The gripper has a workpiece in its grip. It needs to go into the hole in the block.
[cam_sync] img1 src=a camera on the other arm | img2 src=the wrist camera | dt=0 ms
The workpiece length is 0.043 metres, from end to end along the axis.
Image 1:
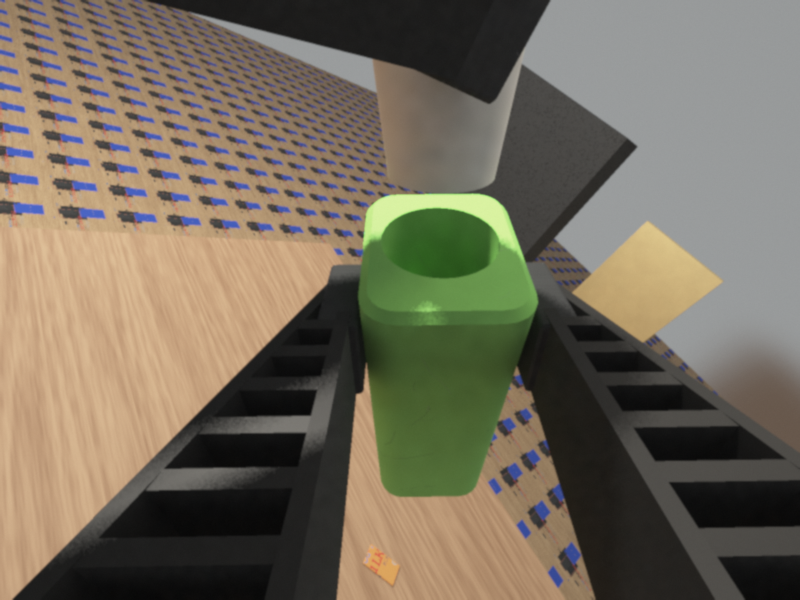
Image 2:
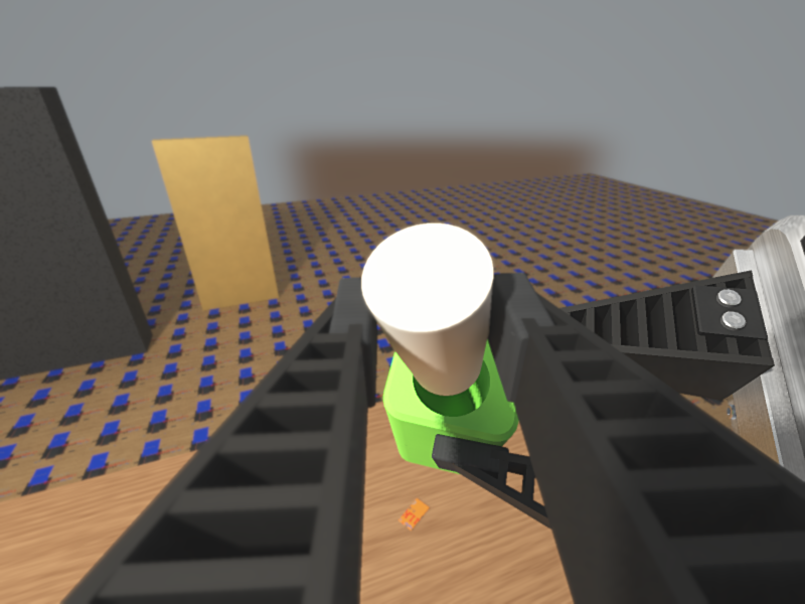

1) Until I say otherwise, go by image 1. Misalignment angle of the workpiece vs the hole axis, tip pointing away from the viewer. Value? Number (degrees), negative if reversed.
-8

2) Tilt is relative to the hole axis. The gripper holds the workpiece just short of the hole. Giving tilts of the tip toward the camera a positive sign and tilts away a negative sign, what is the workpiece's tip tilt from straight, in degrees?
+8°

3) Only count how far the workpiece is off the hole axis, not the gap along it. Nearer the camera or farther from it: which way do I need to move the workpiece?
Nearer the camera.

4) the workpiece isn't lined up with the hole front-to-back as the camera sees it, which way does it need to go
forward, toward the camera
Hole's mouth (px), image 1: (440, 239)
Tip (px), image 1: (440, 173)
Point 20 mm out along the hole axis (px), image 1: (447, 142)
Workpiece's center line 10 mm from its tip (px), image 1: (443, 115)
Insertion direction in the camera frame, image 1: [0.00, 0.71, 0.71]
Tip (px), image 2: (446, 362)
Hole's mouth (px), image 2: (451, 377)
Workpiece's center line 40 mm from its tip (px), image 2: (427, 282)
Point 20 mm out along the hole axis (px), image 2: (455, 352)
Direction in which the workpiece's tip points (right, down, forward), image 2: [0.18, 0.52, 0.83]
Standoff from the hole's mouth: 13.3 mm
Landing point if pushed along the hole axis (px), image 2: (444, 377)
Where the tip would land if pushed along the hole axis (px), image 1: (437, 233)

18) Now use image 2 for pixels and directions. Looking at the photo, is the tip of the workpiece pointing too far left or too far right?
It's pointing too far right.

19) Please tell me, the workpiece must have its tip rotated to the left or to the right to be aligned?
To the left.
